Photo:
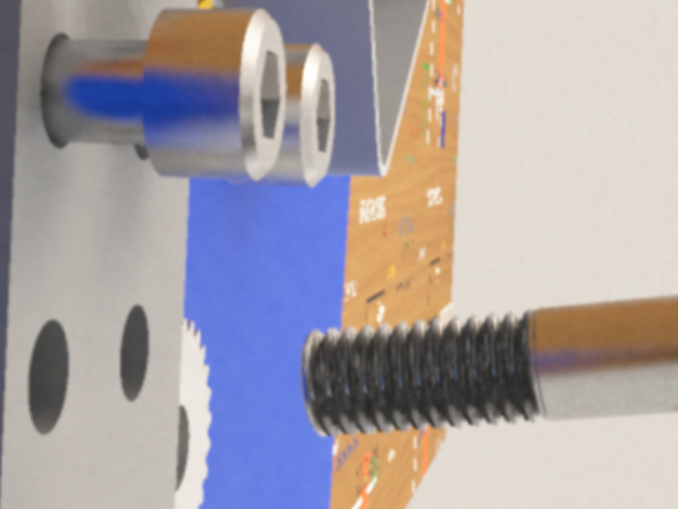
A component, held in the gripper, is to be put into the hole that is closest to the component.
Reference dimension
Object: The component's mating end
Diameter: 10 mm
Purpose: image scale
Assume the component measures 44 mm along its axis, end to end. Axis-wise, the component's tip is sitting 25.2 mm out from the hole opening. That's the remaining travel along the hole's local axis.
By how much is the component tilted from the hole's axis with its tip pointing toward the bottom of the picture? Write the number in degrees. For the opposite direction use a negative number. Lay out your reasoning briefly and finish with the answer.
Tip at (316, 383)
20 mm back along its center line: (540, 364)
If it were straight, that would be at (544, 401)
The difference has a component of 35.7 px toward the top of the picture
At about 11.67 px/mm, that's 35.7 / 11.67 = 3.1 mm
Its tail end leans asin(3.1 / 20) = 9° that way, so its tip points toward the bottom of the picture
So: +9

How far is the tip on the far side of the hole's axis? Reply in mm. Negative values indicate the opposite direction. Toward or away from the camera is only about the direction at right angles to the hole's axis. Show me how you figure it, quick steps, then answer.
Tip at (316, 383), hole at (49, 376)
Gap along the axis ≈ 25.2 mm
Pushed straight in, it lands at (56, 363)
Its miss has a component of 6.1 px to the far side
Scale that way ≈ 3.64 px/mm
Offset = 6.1 / 3.64 = 1.7 mm
So: +1.7

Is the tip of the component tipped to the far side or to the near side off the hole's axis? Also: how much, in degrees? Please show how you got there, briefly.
If it were straight, the component would be seen about 80° from end-on
It's seen about 72° from end-on
Its tail end leans 80 - 72 = 8° to the near side, so its tip points to the far side
So: 8° to the far side

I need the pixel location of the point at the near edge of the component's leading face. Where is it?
(299, 383)

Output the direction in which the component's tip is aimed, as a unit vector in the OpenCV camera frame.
[-0.91, 0.12, 0.39]
